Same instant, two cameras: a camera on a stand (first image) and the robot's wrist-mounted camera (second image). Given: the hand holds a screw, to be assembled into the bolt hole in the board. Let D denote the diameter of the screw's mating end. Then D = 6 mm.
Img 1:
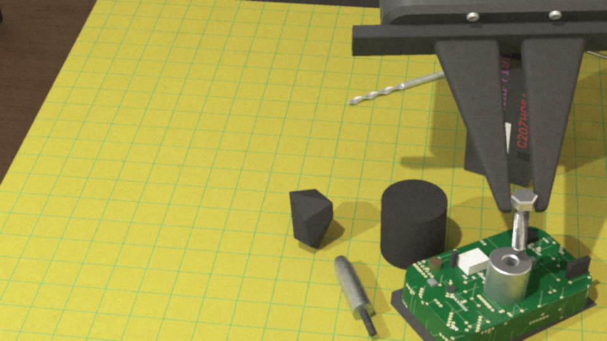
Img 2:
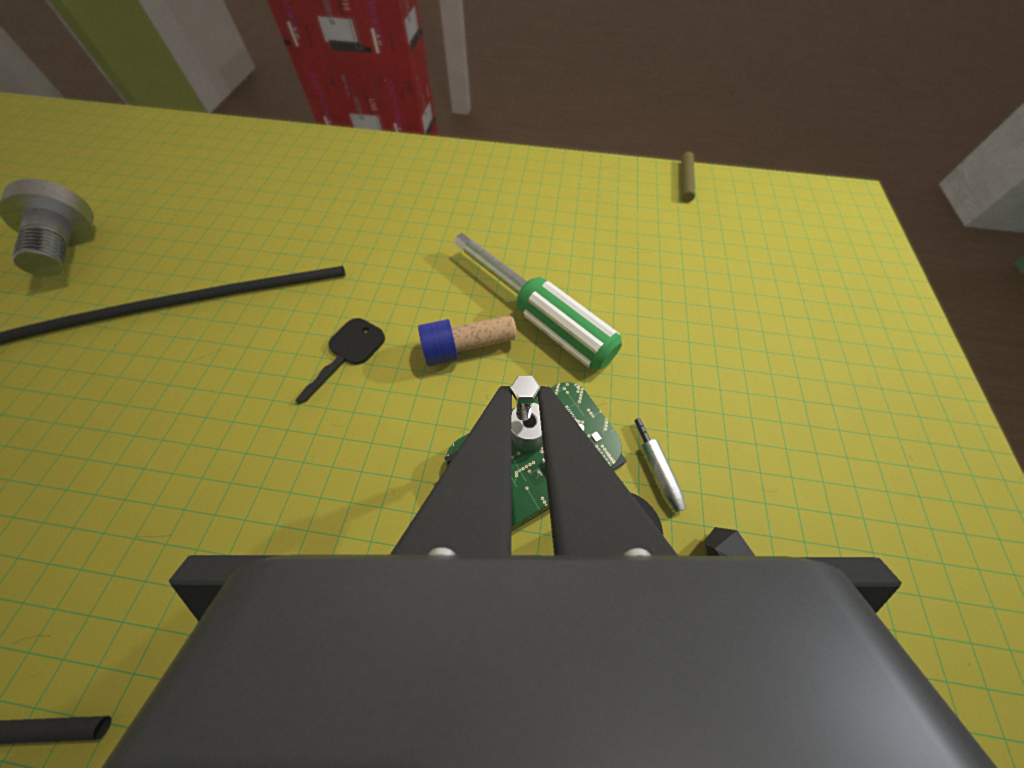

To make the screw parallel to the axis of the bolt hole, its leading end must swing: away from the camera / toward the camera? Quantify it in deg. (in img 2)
0 degrees
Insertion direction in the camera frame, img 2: [0.07, 0.44, 0.89]
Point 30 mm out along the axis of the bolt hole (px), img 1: [522, 204]

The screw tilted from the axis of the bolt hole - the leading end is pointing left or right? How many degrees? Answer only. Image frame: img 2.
Left, 4 degrees

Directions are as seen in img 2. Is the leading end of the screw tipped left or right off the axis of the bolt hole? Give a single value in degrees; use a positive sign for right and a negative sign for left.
-4
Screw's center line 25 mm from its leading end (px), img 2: [525, 388]
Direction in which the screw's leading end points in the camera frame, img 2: [-0.01, 0.44, 0.90]
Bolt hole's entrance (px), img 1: [510, 260]
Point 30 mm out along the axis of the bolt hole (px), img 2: [526, 391]
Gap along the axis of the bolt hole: 7.6 mm
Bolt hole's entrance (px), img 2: [529, 420]
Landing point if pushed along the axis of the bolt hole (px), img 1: [516, 260]
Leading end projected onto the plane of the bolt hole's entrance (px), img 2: [523, 420]
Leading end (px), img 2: [523, 414]

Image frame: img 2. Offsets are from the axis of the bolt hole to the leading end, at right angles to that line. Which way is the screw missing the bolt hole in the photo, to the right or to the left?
It's missing it to the left.

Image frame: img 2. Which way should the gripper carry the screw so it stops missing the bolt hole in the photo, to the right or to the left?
It should carry it to the right.
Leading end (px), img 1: [518, 246]

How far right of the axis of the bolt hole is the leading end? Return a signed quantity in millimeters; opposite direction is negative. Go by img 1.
2.2

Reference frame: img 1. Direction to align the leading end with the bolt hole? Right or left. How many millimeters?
Left, 2.2 mm
